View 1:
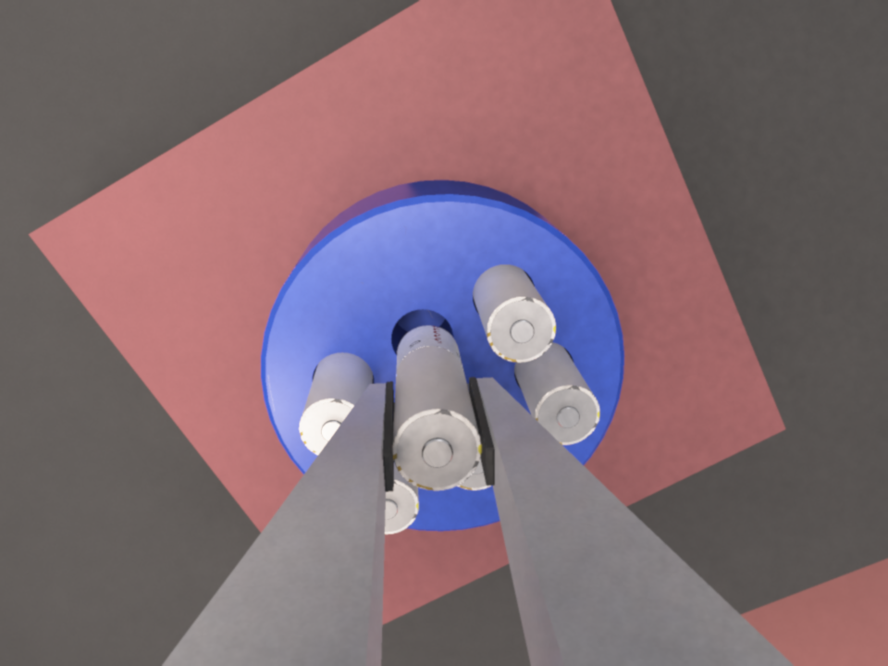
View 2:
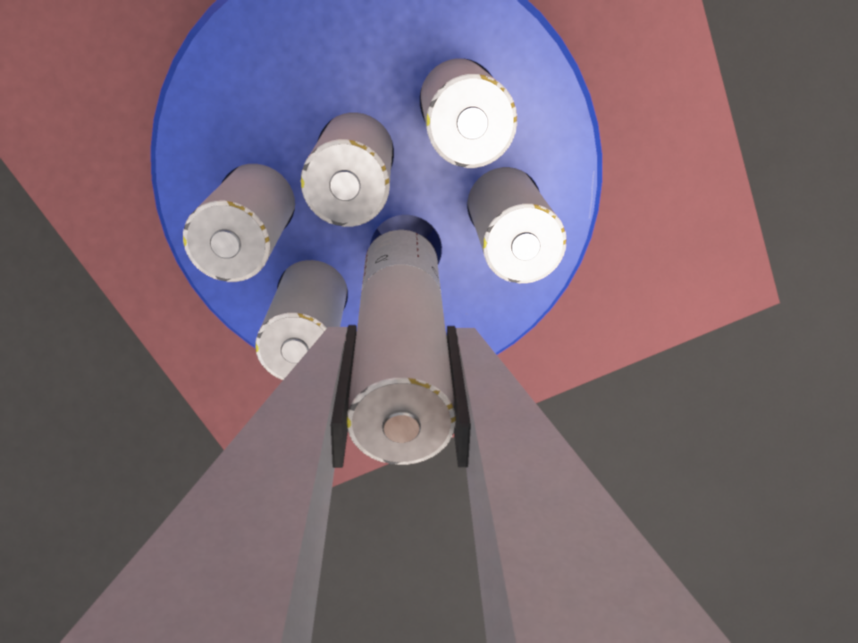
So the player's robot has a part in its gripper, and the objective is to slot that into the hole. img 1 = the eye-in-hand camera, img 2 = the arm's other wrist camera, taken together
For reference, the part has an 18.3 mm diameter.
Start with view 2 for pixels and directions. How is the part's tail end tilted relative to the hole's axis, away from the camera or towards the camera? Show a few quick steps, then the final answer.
If it were straight, the part would be seen about 21° from end-on
It's seen about 24° from end-on
Its tail end leans 24 - 21 = 3° away from the camera, so its tip points towards the camera
Answer: Away
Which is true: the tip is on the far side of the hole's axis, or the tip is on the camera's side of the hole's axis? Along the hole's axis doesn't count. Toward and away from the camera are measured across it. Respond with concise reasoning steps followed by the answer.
View 2: tip at [401, 263], hole at [406, 249]
View 1: tip at [428, 355], hole at [422, 339]
Let g be the gap along the axis, d the offset away from view 2's camera, and s the offset to the right in view 2
s ≈ -1.3 mm
In view 2 it looks 3.4 mm out along the axis: 0.33 g + 0.94 d + 0.01 s = 3.4
In view 1 it looks 4.9 mm out along the axis: 0.34 g - 0.94 d - 0.02 s = 4.9
Solving: g = 12.4 mm, d = -0.7 mm
Answer: Camera's side
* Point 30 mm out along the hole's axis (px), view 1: [425, 376]
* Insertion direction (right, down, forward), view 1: [-0.06, -0.33, 0.94]
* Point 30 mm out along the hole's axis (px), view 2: [406, 293]
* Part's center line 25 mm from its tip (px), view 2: [401, 310]
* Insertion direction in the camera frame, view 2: [-0.04, -0.43, 0.90]
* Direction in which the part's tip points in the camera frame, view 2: [-0.04, -0.49, 0.87]
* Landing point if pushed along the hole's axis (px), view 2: [401, 247]
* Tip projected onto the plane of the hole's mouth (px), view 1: [426, 340]
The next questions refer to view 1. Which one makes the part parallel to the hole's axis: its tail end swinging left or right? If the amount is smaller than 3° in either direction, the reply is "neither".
neither
